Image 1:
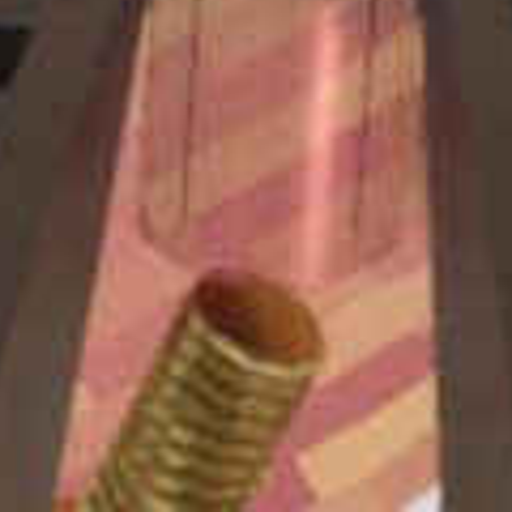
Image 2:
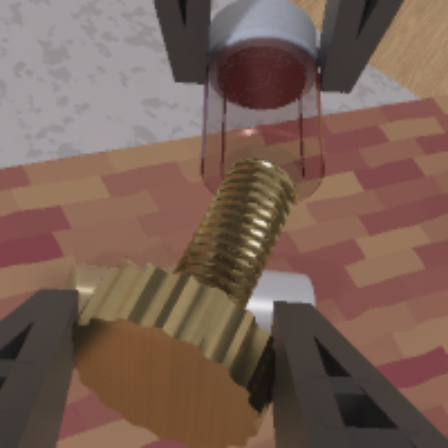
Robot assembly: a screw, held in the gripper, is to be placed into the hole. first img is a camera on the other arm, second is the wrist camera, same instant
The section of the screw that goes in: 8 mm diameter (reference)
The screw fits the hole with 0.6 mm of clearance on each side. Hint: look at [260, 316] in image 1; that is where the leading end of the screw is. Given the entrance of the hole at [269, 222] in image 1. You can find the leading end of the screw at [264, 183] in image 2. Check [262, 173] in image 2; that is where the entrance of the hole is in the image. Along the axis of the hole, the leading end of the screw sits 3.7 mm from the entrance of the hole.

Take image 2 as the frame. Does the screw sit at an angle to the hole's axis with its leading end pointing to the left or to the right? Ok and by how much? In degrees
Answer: Right, 21°
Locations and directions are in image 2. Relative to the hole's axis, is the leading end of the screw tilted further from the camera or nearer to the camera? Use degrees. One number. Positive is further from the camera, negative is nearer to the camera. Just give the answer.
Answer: 1
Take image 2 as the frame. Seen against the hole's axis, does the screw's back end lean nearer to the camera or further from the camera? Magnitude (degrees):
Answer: Nearer, 1°
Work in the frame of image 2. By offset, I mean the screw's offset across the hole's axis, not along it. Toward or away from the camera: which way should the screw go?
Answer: Away from the camera
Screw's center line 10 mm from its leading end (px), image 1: [178, 476]
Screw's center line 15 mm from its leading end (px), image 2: [208, 292]
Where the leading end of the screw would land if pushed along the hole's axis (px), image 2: [263, 157]
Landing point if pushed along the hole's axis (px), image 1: [265, 248]
